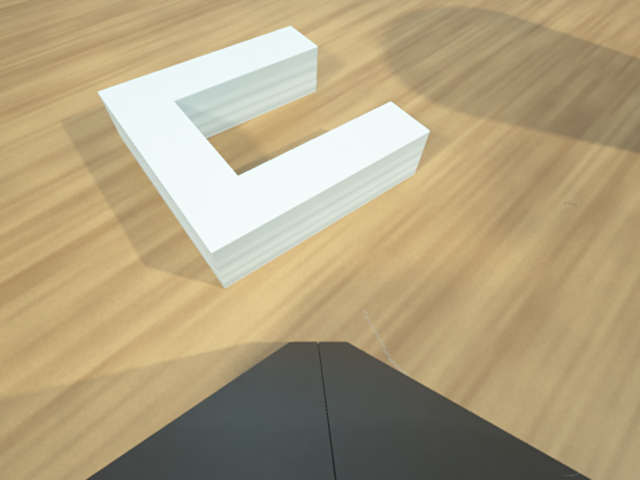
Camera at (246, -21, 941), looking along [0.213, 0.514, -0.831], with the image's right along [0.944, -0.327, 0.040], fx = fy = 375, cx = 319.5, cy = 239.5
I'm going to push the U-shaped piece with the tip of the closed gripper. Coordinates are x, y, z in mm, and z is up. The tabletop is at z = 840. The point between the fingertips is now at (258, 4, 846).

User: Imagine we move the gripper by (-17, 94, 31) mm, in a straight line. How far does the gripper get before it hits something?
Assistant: About 30 mm

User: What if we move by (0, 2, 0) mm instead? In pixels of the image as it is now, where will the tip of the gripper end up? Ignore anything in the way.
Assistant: (314, 347)

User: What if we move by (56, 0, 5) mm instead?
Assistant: (512, 285)
